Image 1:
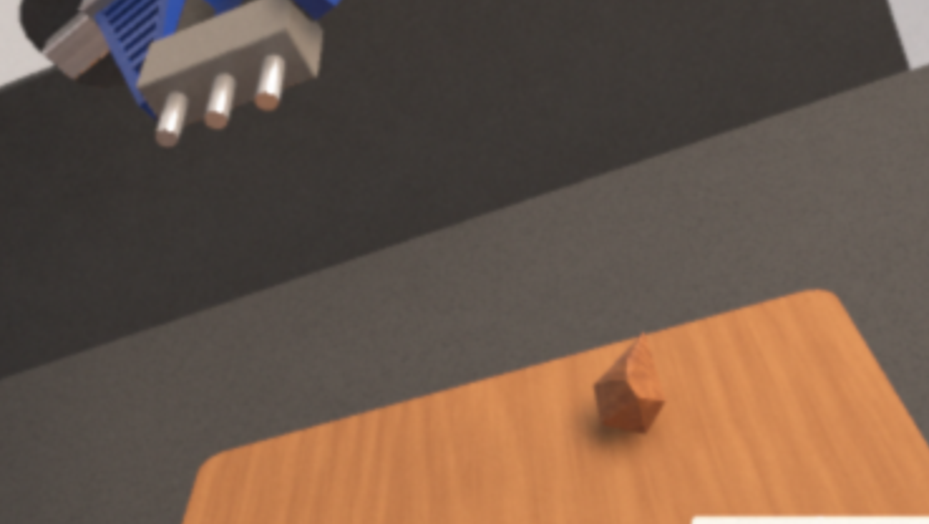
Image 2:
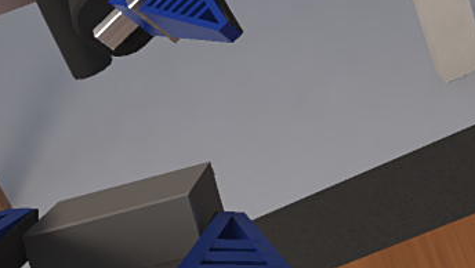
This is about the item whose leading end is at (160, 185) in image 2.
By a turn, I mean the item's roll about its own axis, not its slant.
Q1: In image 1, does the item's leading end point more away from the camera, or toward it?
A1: toward
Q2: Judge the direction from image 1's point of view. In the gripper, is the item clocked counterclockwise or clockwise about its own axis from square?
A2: clockwise
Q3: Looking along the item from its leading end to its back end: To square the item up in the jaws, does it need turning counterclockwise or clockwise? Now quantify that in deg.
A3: 16 degrees counterclockwise
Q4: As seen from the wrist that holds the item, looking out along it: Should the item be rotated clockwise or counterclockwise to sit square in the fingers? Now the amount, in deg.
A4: 16 degrees clockwise
